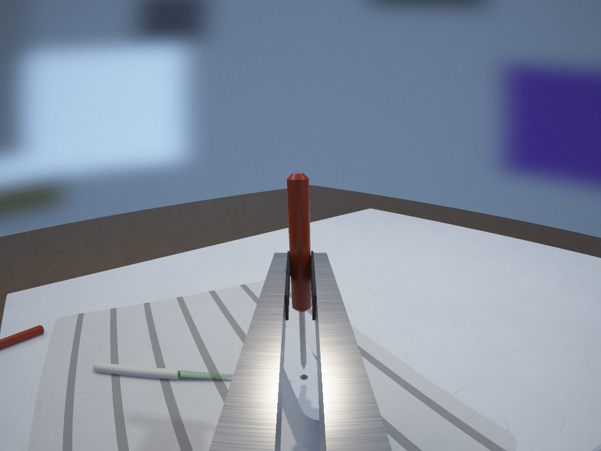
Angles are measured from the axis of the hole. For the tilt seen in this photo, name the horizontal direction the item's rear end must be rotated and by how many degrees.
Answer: Right, 2°
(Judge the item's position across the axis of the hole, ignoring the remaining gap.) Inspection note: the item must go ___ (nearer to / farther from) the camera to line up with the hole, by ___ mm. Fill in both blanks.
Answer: Farther from, 3.3 mm
